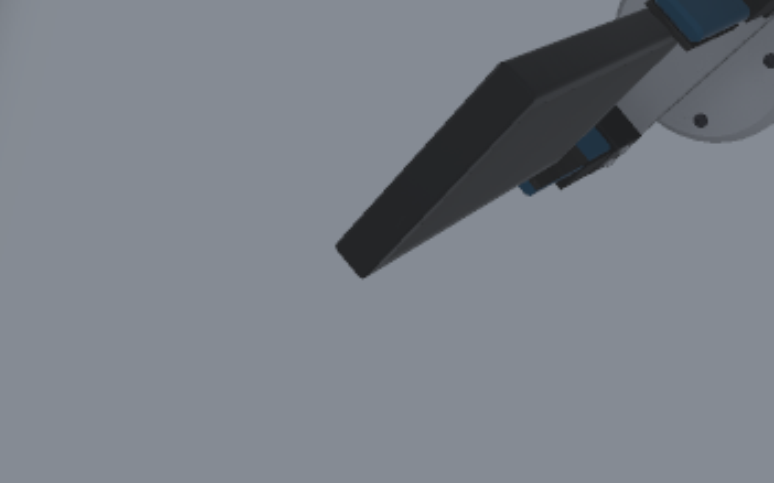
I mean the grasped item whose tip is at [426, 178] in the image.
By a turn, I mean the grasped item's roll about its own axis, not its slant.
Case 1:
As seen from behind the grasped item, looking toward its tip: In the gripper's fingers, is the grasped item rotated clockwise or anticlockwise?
Clockwise
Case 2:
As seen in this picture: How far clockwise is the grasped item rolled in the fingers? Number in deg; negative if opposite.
-2.4
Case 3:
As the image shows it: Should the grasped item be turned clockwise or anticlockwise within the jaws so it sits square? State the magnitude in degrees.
Clockwise, 2.4°
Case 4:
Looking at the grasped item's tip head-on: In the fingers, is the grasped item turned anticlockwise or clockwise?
Anticlockwise
